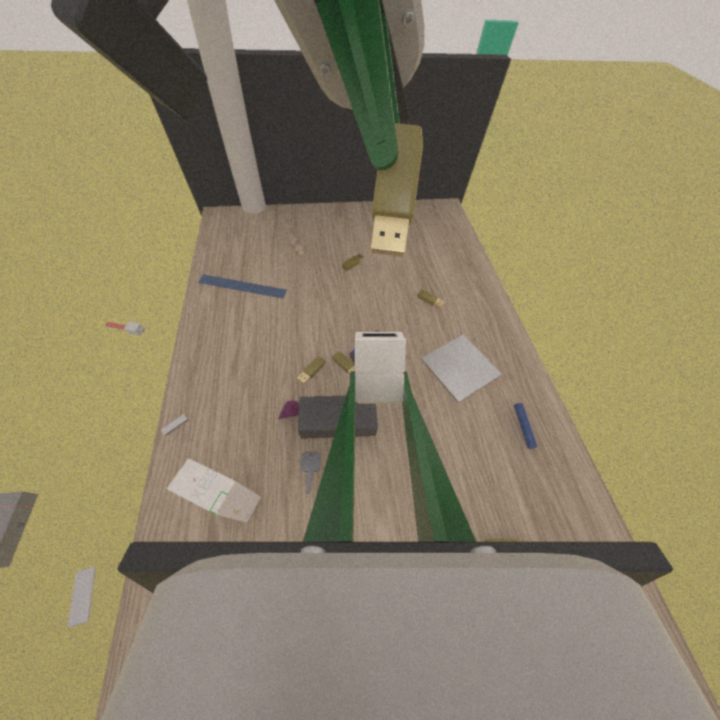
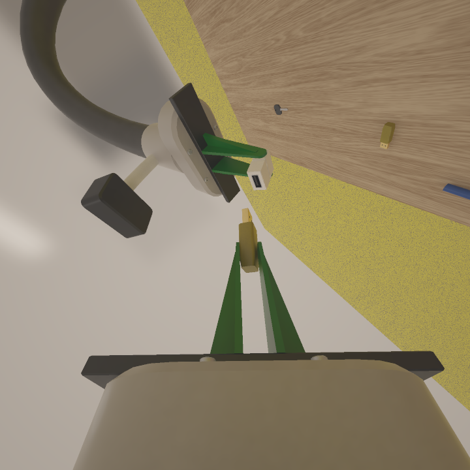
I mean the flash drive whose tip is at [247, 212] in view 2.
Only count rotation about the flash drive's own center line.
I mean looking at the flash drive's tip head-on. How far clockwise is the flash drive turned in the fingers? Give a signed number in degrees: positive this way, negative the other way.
+17
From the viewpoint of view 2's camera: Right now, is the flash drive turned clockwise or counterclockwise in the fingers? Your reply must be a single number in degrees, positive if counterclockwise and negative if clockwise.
+17
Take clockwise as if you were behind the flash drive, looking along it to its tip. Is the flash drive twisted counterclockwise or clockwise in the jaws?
counterclockwise
